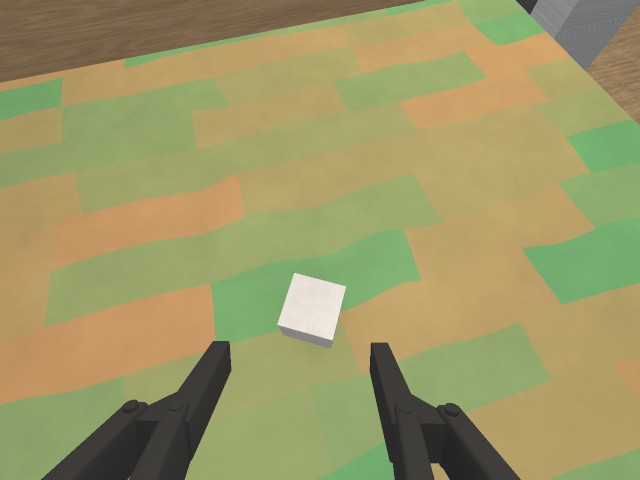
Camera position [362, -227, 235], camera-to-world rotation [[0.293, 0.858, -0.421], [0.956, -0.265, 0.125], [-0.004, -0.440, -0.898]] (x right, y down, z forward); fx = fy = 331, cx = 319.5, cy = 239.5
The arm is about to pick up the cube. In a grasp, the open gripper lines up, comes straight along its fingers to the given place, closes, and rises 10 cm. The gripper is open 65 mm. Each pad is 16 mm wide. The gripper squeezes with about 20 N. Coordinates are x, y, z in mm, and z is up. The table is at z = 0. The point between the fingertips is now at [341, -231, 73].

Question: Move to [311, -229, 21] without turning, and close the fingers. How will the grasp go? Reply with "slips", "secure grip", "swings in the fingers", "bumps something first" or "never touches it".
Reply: secure grip

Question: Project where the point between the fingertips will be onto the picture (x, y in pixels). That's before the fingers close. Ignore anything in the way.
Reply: [295, 318]

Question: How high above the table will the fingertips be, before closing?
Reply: 21 mm
